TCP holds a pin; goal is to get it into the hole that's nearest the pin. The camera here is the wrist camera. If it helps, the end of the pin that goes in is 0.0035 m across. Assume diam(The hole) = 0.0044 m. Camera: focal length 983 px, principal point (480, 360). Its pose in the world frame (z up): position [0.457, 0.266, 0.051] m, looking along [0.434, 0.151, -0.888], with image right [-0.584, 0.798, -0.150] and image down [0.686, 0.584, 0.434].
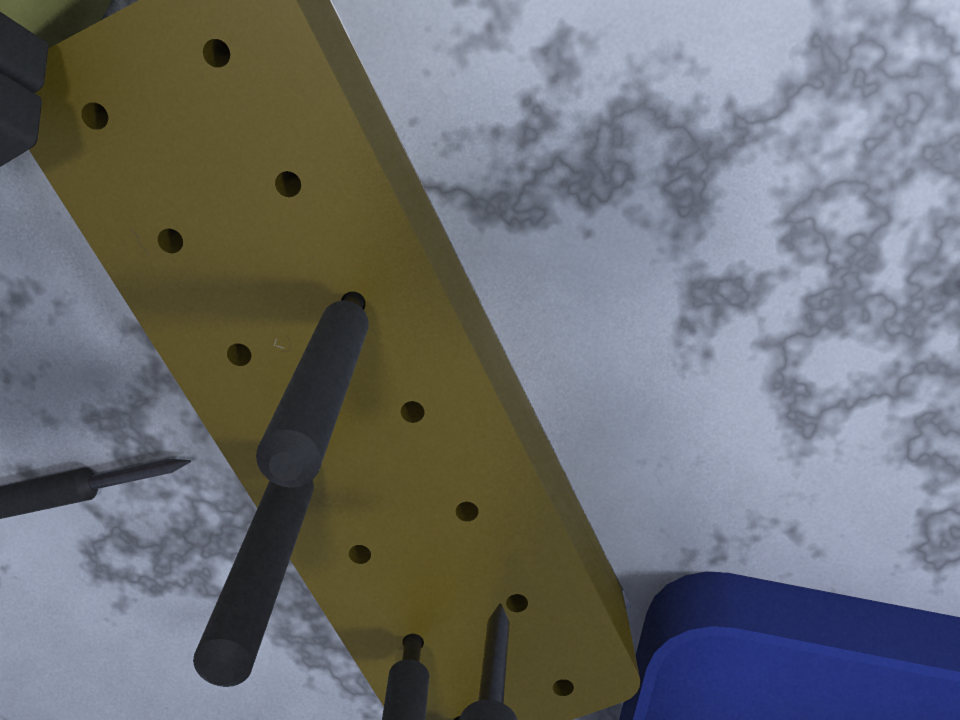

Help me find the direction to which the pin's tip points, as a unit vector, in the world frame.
[0.15, 0.01, -0.99]

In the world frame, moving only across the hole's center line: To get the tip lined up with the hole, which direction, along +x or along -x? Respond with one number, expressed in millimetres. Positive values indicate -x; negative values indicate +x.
-6

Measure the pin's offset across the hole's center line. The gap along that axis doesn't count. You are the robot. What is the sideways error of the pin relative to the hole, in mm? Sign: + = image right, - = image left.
+6 mm

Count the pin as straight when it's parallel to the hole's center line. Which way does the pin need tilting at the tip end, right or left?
Left

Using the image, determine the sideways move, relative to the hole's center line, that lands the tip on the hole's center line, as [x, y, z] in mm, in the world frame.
[5.5, -3.7, 1.0]

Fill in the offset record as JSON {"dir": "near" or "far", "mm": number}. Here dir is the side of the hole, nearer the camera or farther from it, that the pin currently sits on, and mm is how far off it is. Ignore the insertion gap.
{"dir": "near", "mm": 2}

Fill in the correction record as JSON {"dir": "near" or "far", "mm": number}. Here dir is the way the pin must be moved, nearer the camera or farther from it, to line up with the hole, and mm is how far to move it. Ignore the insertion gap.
{"dir": "far", "mm": 2}

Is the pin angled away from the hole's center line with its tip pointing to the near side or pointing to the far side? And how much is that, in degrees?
4° to the far side

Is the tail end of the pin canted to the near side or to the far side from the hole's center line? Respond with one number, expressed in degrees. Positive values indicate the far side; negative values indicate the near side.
-4

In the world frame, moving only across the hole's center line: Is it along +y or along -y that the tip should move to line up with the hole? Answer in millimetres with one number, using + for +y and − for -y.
-4

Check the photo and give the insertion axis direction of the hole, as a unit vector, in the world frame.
[0.13, -0.07, -0.99]

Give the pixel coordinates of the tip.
(500, 604)

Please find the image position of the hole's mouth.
(466, 511)

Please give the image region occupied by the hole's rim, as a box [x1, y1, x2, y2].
[455, 501, 478, 521]

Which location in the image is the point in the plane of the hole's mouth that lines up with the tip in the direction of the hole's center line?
(499, 501)
